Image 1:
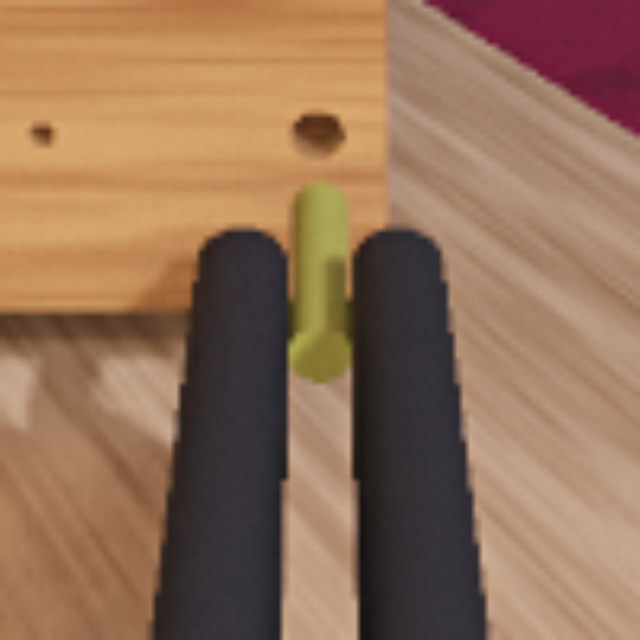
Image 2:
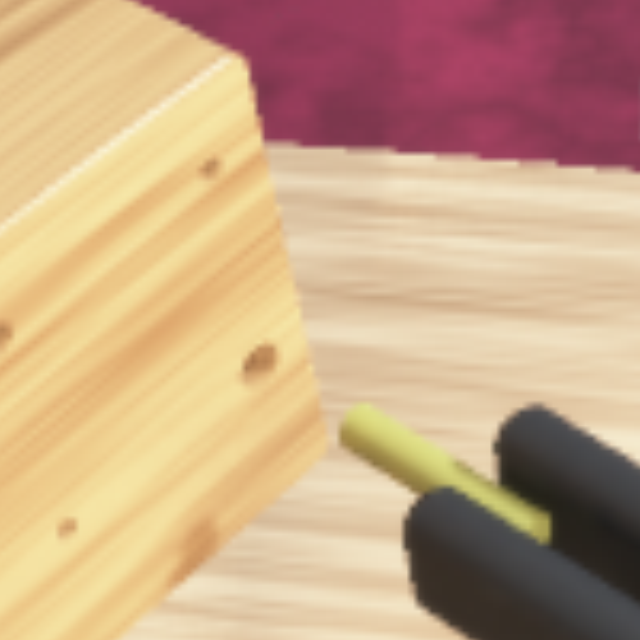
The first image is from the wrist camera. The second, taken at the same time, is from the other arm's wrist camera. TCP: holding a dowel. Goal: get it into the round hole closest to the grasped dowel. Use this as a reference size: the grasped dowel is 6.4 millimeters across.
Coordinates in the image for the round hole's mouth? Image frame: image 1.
(317, 135)
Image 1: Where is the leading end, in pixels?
(319, 207)
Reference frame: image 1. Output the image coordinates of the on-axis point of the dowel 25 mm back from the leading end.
(319, 328)
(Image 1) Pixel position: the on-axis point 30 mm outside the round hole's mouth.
(316, 262)
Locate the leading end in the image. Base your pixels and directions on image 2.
(355, 425)
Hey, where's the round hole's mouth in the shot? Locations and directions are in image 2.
(259, 366)
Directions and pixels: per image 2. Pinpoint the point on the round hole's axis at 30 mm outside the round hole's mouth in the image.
(428, 472)
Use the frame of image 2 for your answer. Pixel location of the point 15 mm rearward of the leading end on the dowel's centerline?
(443, 481)
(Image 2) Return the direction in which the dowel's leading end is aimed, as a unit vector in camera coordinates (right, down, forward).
[-0.76, -0.51, 0.41]
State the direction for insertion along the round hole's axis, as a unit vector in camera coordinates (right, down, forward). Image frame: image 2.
[-0.76, -0.51, 0.41]
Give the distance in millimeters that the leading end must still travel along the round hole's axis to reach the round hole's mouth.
17 mm
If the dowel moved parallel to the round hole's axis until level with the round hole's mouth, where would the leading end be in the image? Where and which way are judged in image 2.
(262, 367)
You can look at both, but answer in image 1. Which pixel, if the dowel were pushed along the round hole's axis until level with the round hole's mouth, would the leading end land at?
(319, 139)
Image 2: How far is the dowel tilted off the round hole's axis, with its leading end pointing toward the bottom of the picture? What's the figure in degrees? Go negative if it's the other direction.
0
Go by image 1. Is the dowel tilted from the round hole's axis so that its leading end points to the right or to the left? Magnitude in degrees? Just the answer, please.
0°
